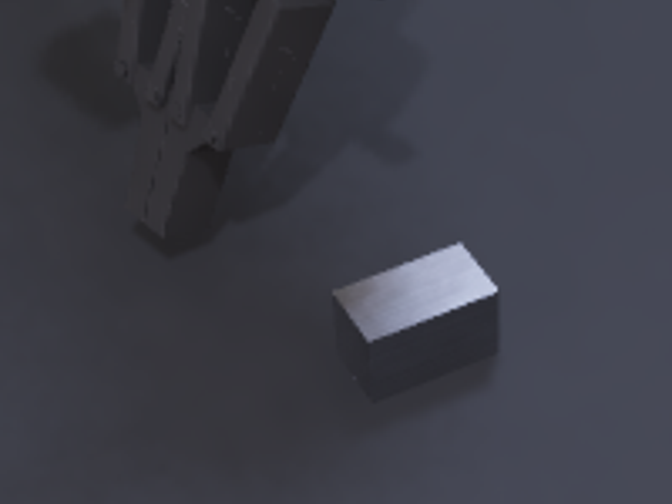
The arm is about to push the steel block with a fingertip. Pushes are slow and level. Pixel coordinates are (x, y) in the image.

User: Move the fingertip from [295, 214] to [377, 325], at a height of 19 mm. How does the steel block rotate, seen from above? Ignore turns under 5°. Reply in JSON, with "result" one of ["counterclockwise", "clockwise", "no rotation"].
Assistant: {"result": "counterclockwise"}
